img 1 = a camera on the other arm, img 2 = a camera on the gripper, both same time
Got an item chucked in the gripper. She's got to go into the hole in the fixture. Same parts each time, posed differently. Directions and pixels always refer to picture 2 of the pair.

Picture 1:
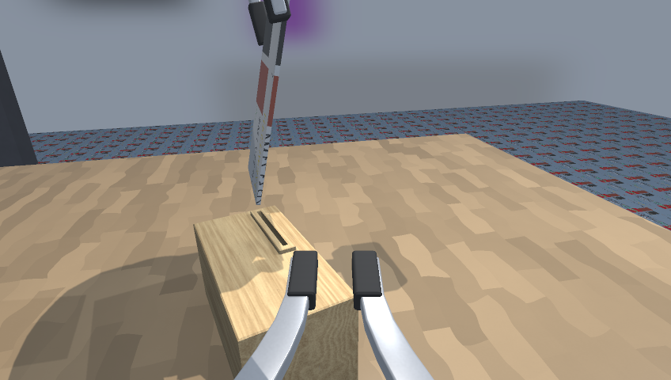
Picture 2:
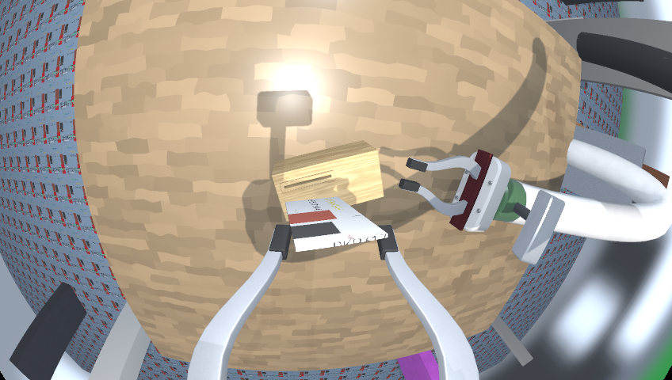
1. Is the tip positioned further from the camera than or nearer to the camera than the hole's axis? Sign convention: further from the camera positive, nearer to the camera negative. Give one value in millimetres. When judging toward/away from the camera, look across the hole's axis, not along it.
+7.2
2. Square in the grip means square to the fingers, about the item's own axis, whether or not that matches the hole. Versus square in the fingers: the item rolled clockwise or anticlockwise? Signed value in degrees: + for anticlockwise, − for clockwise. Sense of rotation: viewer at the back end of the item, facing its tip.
+3

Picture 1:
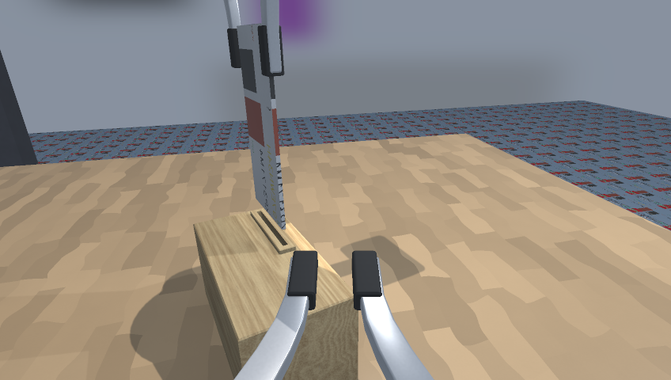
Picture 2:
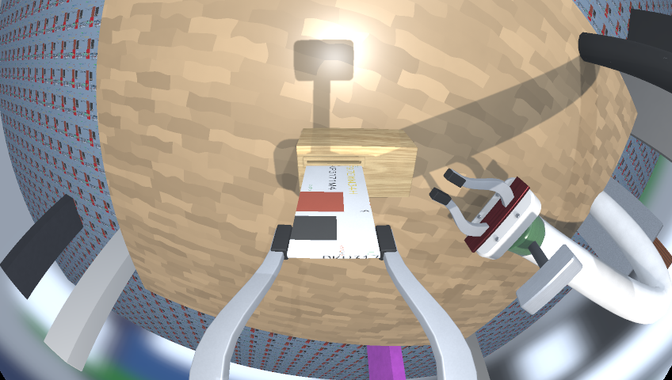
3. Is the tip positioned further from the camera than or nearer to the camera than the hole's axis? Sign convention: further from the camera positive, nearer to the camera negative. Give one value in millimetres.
0.0
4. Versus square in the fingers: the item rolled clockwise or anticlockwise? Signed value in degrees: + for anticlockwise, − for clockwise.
0

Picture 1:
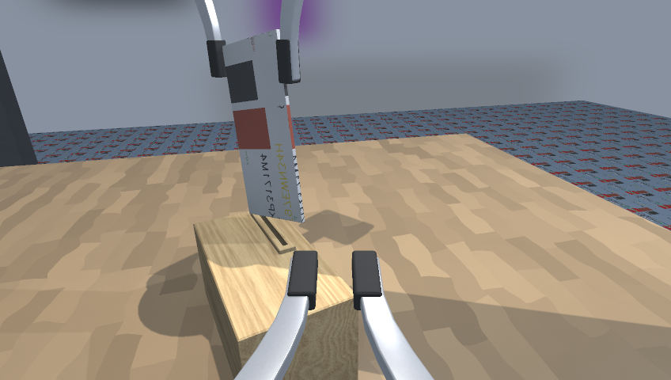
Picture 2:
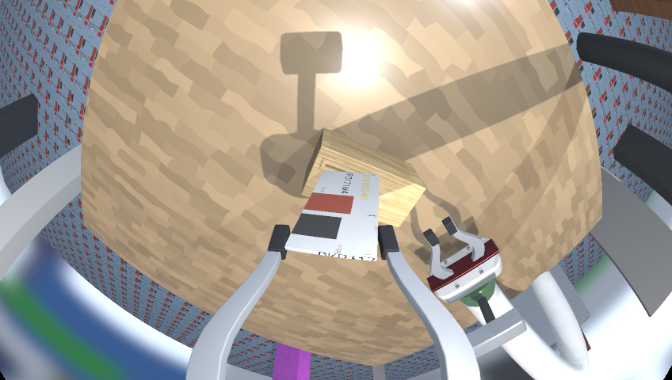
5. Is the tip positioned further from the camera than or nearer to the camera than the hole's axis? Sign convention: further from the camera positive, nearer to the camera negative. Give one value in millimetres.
-3.5
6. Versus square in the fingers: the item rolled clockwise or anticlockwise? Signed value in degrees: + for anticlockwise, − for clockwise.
0

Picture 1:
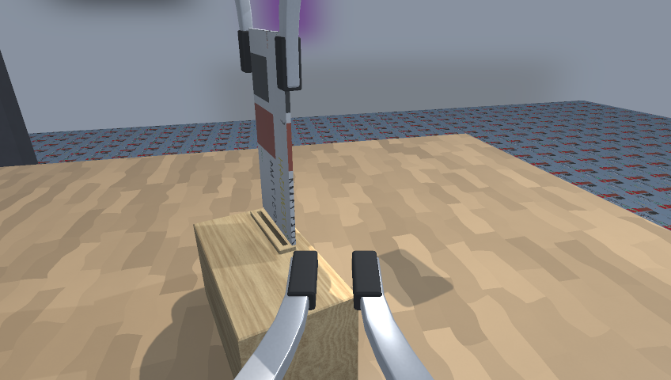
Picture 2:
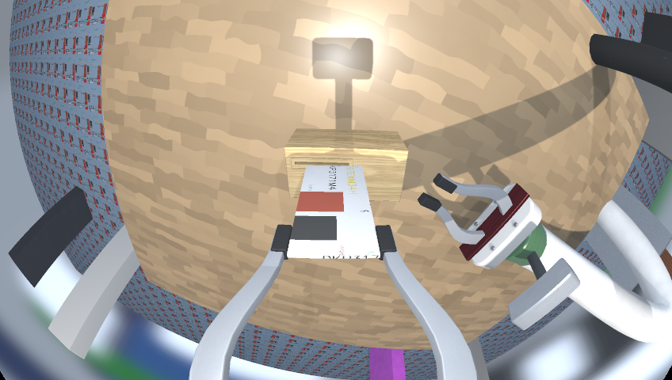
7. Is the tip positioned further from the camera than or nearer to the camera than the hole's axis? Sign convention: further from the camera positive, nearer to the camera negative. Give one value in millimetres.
-2.6
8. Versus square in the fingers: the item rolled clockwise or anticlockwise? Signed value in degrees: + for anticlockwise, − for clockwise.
0

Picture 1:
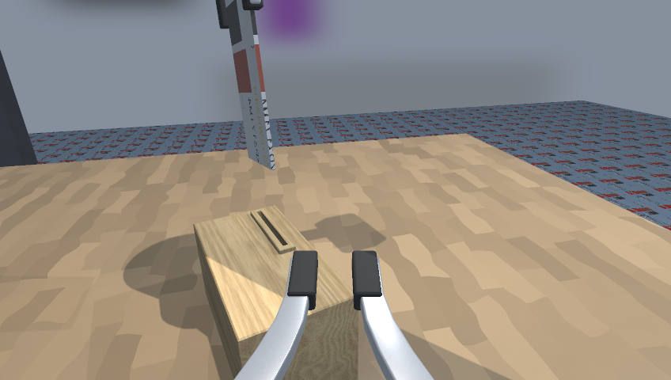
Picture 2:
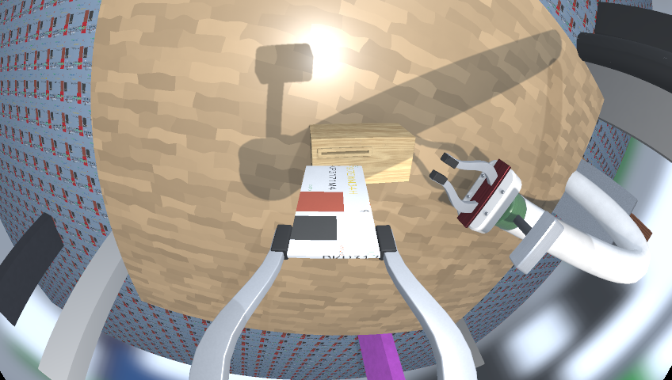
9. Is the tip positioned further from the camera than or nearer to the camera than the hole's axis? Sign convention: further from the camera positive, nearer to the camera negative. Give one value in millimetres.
-6.8
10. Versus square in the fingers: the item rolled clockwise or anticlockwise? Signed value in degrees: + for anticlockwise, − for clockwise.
0

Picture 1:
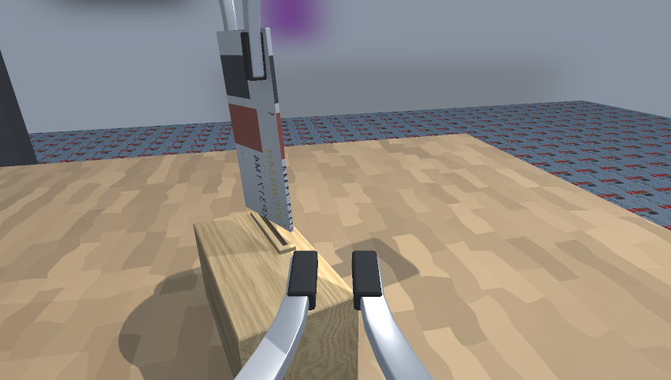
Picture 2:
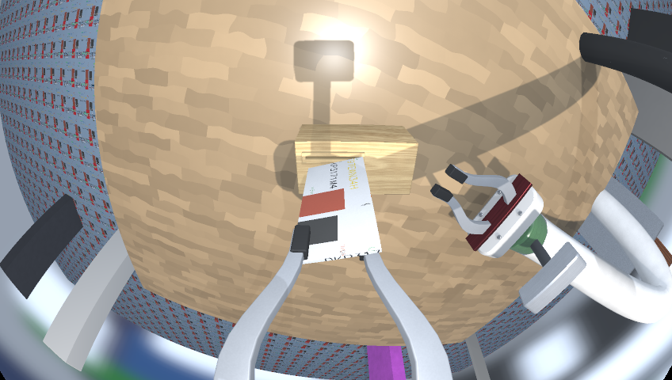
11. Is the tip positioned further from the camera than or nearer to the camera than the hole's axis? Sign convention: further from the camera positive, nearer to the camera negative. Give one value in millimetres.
+1.7
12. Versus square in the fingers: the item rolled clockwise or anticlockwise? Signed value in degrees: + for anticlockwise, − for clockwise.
+14
